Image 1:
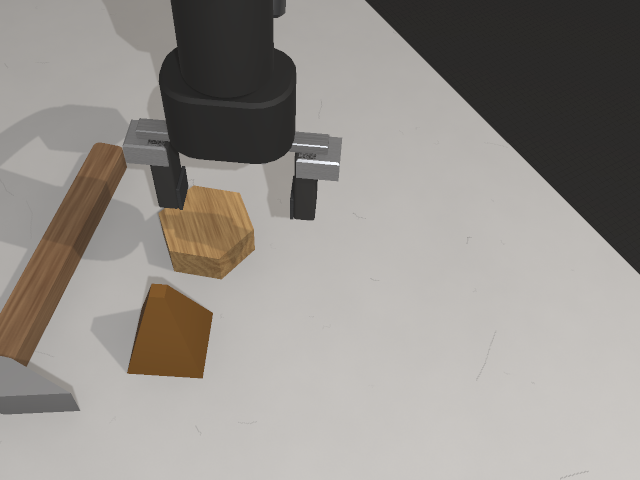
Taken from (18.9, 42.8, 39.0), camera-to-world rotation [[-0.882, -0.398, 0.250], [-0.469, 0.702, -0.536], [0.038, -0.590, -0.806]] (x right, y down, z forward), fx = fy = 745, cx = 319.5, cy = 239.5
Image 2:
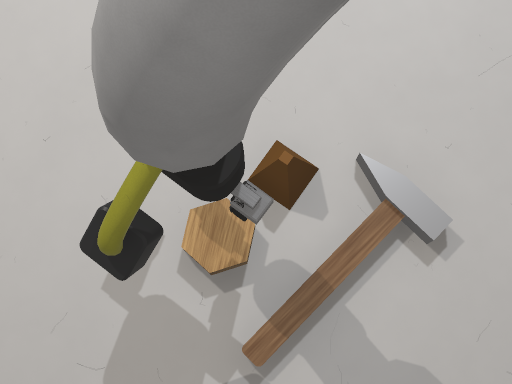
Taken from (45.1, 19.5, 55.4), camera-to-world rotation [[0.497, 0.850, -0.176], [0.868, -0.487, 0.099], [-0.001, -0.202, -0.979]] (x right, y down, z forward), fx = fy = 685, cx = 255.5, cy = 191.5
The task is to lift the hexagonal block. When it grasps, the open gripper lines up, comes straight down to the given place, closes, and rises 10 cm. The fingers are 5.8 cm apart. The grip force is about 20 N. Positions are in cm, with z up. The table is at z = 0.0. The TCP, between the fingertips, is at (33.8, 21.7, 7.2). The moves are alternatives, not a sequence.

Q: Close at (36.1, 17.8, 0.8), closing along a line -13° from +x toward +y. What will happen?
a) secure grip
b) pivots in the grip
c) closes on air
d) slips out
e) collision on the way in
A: d

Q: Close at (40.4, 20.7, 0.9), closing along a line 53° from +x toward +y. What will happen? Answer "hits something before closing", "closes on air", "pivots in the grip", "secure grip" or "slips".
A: hits something before closing

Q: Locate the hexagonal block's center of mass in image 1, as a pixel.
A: (207, 231)
